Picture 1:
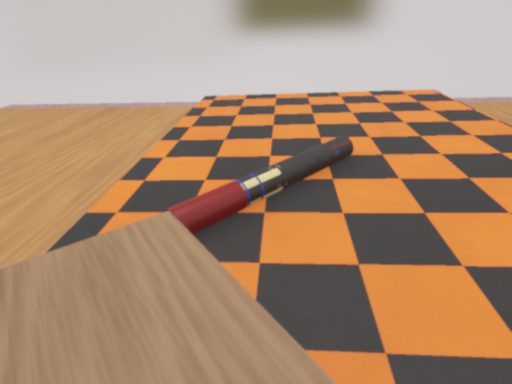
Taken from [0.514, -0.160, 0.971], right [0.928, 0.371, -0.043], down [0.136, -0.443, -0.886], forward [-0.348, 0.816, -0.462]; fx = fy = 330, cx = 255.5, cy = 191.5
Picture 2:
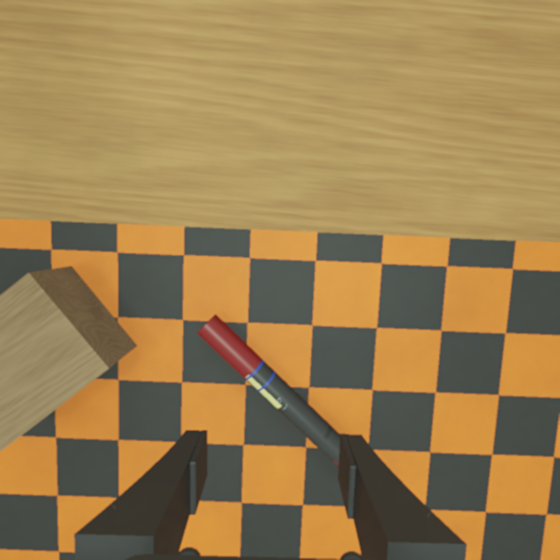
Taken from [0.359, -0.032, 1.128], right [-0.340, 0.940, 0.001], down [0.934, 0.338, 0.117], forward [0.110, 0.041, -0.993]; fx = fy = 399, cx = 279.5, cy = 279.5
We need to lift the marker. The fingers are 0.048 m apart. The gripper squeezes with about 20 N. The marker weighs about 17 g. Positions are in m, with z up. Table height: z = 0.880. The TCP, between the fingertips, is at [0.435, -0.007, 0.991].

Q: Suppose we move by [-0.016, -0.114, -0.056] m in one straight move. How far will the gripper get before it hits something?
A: All the way
